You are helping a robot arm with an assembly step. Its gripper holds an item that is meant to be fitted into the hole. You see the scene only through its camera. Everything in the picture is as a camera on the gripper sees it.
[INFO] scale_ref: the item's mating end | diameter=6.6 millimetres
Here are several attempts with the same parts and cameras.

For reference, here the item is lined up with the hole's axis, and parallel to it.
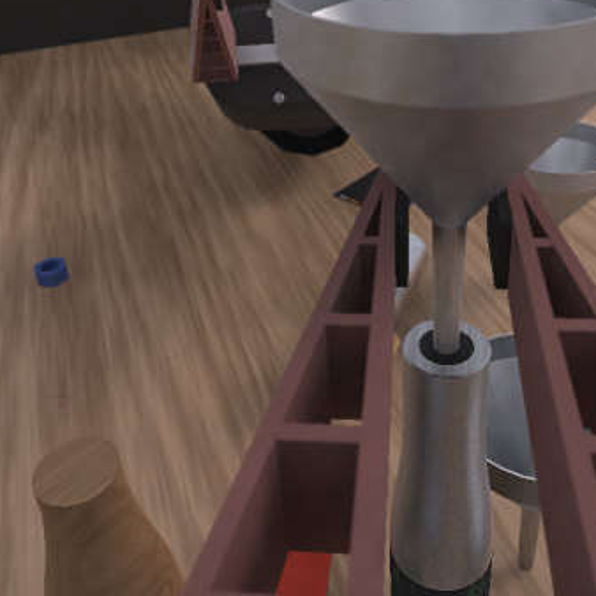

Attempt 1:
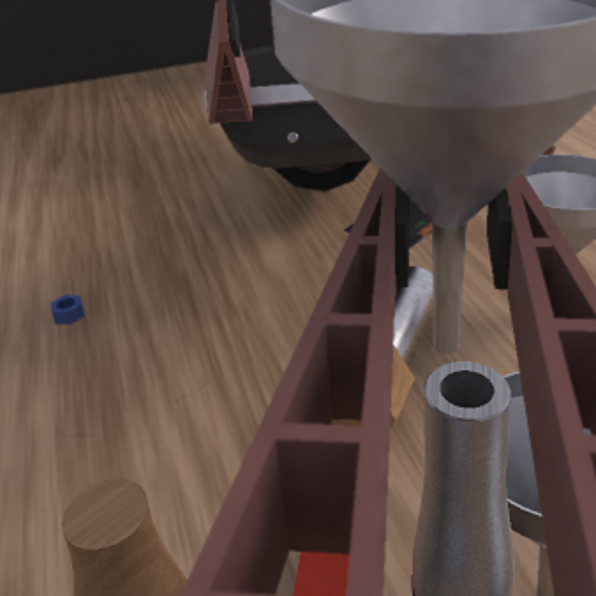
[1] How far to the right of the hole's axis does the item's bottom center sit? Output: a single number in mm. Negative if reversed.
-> -4.4

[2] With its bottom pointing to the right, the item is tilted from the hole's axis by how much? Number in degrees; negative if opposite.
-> -1.0
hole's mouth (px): [466, 388]
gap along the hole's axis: 11.6 mm

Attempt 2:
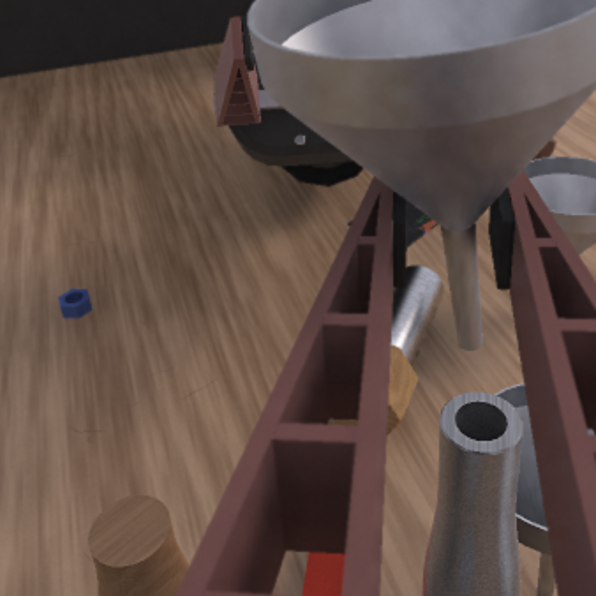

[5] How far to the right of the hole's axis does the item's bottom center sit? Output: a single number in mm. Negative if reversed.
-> -3.1

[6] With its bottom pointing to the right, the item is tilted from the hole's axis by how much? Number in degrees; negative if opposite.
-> 6.3
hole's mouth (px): [481, 420]
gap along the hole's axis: 22.6 mm

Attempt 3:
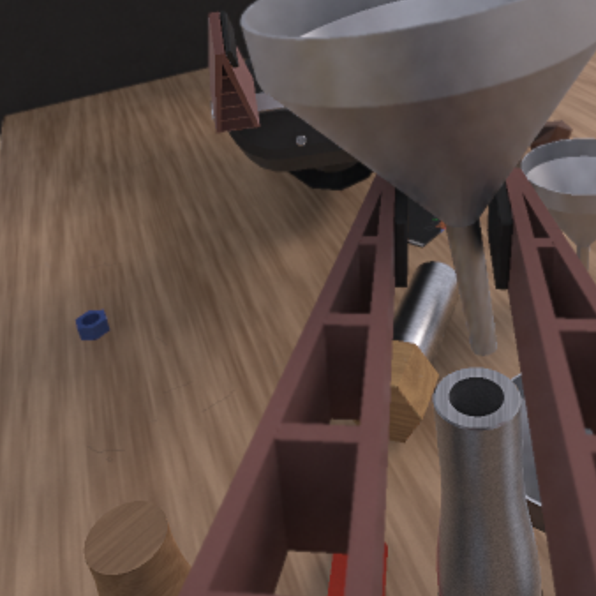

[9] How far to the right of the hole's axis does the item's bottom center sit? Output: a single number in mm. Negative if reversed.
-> 2.2

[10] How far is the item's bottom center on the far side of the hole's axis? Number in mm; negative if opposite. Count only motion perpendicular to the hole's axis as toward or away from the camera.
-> 1.5

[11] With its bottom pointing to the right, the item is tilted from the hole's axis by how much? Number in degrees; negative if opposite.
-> 5.2
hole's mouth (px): [476, 396]
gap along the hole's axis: 11.8 mm

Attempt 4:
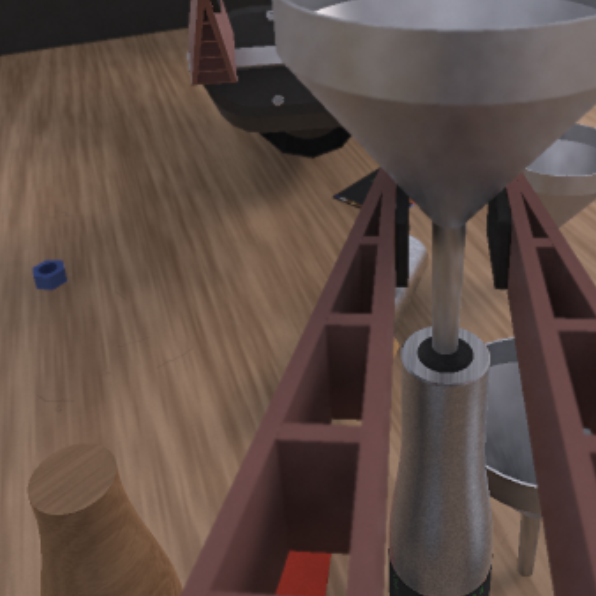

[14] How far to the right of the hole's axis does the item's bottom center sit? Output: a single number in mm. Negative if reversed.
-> -0.1

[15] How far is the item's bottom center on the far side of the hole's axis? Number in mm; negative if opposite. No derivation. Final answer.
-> 1.6

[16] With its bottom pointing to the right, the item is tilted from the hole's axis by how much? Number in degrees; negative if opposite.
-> -0.3
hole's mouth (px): [445, 353]
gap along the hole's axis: 0.6 mm

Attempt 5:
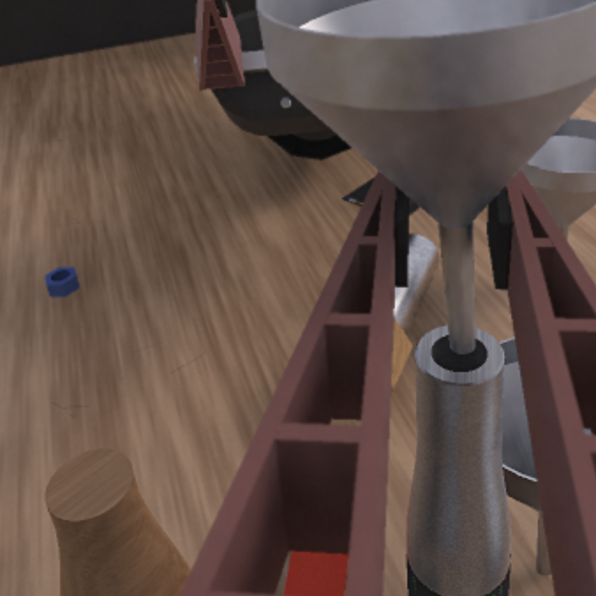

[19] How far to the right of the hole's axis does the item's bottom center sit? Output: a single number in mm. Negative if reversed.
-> 0.7

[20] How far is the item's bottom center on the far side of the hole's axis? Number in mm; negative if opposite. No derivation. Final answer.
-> 1.8

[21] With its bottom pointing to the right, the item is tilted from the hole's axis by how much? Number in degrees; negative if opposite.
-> 2.9
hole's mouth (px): [459, 352]
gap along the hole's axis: 0.3 mm

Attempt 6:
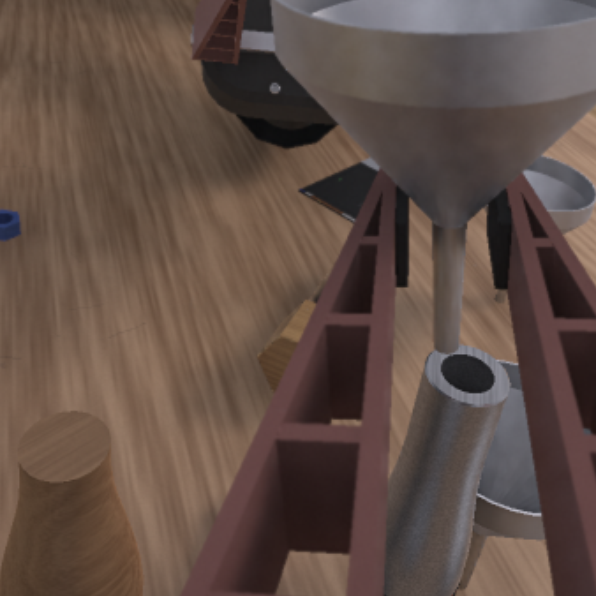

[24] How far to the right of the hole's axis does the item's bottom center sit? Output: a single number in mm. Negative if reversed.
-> -5.8

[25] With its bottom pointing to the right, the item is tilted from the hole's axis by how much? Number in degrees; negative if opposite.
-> 10.3
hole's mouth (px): [467, 373]
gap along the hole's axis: 6.4 mm

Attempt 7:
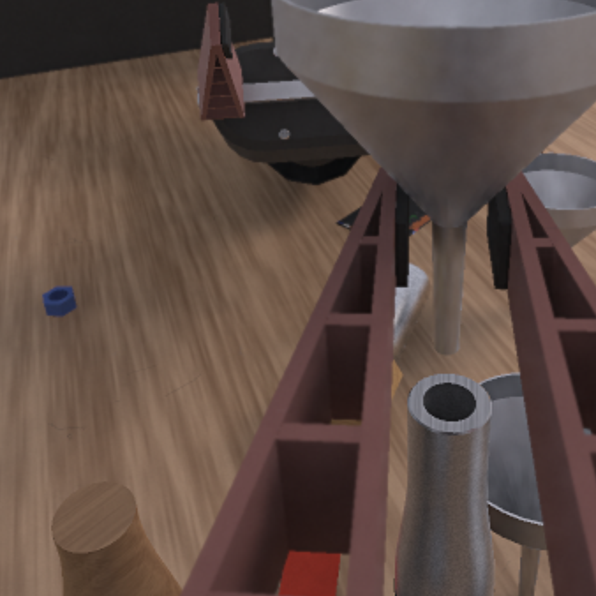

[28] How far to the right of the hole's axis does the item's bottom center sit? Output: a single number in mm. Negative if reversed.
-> -1.0

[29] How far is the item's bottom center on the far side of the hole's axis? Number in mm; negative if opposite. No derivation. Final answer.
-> -1.2

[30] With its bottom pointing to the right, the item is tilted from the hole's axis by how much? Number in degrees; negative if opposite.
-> 0.0
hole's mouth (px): [449, 401]
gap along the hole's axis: 16.2 mm
